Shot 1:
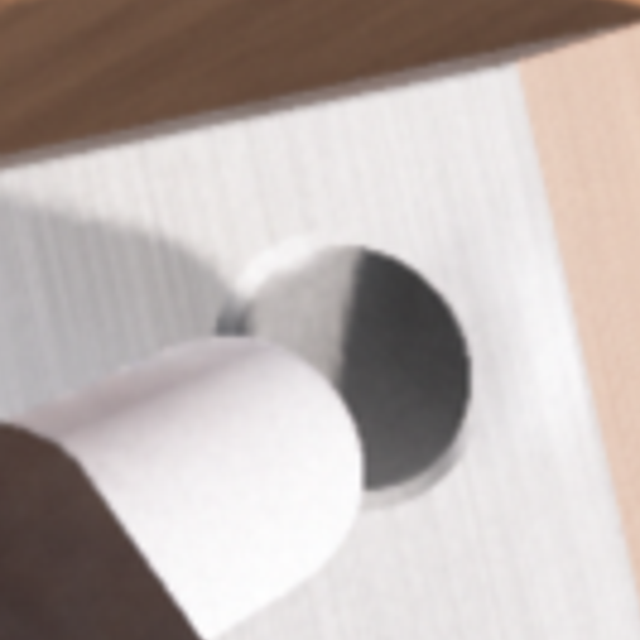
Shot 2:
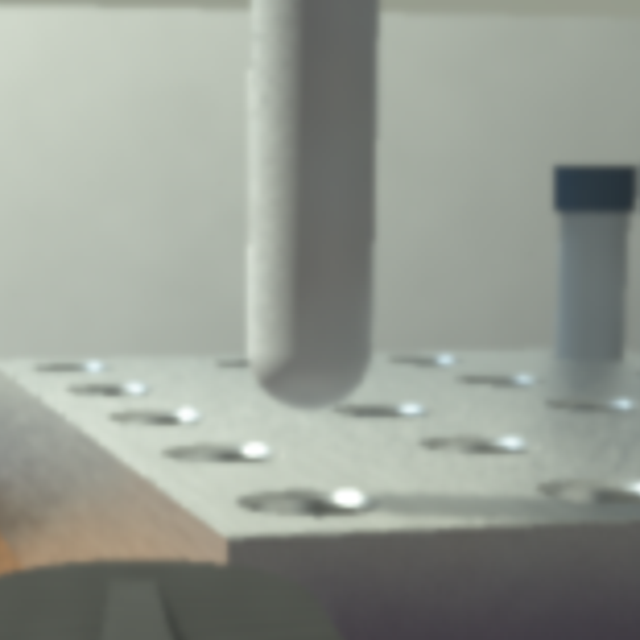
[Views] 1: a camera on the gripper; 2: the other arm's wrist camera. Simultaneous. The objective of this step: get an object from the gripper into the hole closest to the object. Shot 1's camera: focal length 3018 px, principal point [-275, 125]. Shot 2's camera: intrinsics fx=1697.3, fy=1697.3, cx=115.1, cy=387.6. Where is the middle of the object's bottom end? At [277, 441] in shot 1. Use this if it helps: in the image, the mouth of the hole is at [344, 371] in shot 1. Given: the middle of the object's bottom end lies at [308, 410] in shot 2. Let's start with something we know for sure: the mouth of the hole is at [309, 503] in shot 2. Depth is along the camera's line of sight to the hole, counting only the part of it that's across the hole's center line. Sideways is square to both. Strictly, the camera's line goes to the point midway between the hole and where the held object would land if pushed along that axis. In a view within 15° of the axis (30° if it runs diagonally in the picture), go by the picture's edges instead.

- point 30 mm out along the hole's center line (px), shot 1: [129, 479]
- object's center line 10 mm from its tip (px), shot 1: [205, 478]
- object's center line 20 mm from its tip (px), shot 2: [311, 235]
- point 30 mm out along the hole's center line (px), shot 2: [312, 239]
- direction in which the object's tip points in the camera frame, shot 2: [0.00, 0.99, 0.12]
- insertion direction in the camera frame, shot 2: [0.00, 0.99, 0.12]
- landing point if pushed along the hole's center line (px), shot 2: [307, 499]
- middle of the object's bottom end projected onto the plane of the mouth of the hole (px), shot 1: [344, 405]

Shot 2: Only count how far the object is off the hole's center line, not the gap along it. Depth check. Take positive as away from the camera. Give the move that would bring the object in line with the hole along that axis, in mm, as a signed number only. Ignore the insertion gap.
-2.0

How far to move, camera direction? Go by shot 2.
2.0 mm toward the camera.
